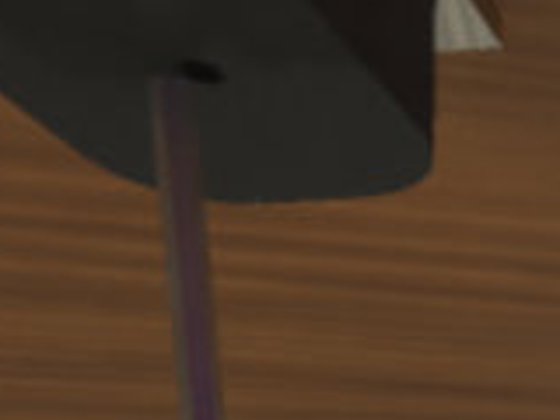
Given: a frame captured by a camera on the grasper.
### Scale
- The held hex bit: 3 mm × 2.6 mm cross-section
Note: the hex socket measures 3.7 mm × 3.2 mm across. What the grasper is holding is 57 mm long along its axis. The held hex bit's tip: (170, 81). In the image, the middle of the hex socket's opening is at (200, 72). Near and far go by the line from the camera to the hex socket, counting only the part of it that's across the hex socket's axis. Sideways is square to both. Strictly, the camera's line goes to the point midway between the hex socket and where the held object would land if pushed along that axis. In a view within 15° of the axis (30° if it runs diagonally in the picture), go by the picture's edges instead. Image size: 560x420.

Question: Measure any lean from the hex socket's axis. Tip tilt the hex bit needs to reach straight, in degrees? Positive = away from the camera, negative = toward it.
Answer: +3°
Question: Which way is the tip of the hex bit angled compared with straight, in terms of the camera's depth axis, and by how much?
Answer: Toward the camera, 3°
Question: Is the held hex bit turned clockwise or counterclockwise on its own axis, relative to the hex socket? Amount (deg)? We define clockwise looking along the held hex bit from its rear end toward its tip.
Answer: Can't tell exactly from this view: probably between 14° clockwise and 21° counterclockwise. I'd look again from closer, or from another side.
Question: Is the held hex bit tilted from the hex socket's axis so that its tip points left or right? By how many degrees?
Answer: 7° left
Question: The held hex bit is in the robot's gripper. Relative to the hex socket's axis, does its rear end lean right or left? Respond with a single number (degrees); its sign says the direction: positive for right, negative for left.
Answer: 7
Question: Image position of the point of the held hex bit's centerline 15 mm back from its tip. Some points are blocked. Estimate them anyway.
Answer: (188, 265)
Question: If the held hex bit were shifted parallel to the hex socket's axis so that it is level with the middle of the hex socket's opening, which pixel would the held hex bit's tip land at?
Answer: (170, 67)
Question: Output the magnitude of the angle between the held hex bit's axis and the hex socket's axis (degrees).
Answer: 8
